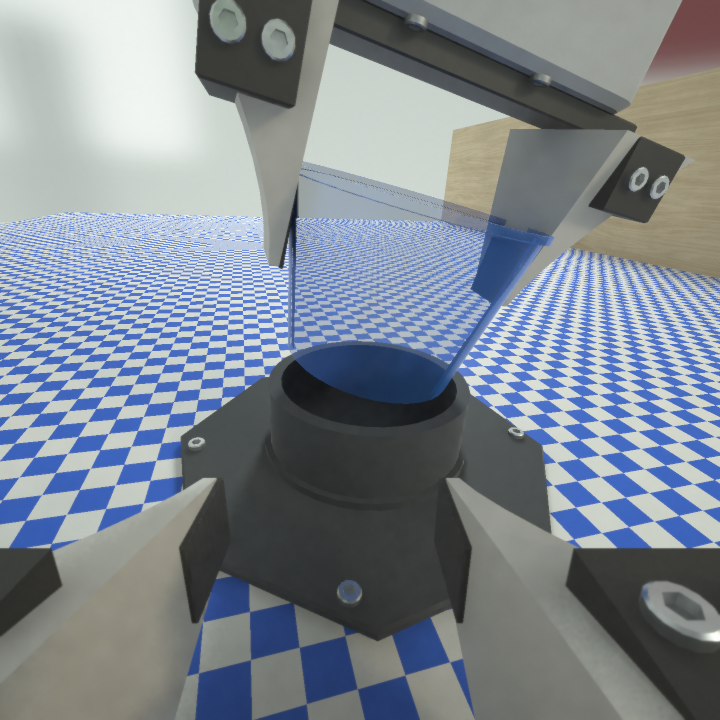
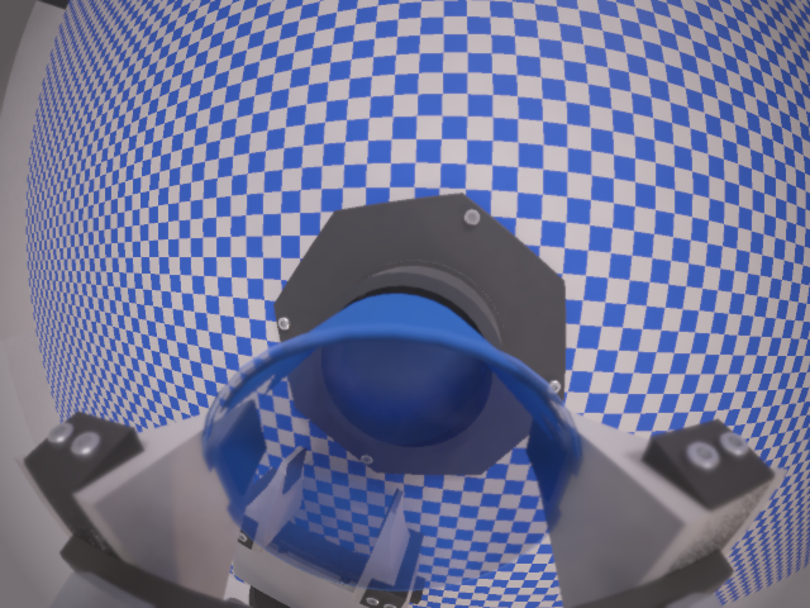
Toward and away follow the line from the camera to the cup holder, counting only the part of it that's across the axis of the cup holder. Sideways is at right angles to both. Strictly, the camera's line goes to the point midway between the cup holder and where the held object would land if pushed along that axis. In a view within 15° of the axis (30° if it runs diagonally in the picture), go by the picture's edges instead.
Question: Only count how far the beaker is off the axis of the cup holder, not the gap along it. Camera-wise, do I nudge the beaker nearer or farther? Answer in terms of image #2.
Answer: farther

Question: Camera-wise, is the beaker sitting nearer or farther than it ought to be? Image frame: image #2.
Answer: nearer

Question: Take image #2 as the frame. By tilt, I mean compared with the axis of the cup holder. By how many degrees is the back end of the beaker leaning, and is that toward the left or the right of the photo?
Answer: 12.4°, toward the right.

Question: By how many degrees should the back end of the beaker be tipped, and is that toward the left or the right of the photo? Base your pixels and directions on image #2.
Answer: 12.4°, toward the left.

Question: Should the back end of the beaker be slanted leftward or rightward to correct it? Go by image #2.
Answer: It should be slanted leftward.

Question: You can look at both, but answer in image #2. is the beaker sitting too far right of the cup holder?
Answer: no

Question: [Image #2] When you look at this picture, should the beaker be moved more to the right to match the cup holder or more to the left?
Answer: right
